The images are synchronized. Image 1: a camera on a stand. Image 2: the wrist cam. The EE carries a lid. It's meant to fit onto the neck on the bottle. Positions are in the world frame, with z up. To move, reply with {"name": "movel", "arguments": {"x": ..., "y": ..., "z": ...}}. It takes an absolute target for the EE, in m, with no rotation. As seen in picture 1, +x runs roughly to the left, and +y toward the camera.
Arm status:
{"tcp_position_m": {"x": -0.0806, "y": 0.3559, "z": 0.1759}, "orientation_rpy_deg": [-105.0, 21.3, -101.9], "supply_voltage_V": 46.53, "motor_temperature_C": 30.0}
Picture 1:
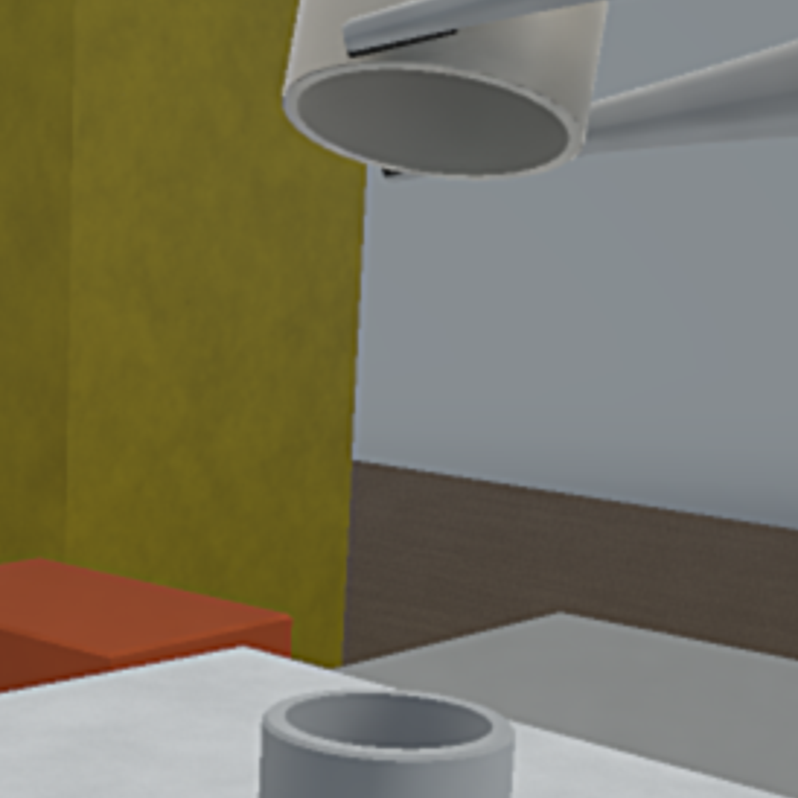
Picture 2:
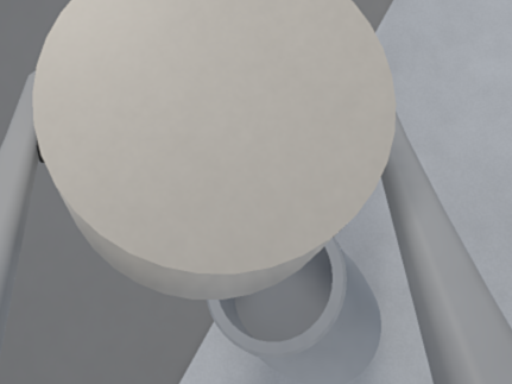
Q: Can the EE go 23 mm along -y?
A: {"name": "movel", "arguments": {"x": -0.0806, "y": 0.3329, "z": 0.1759}}
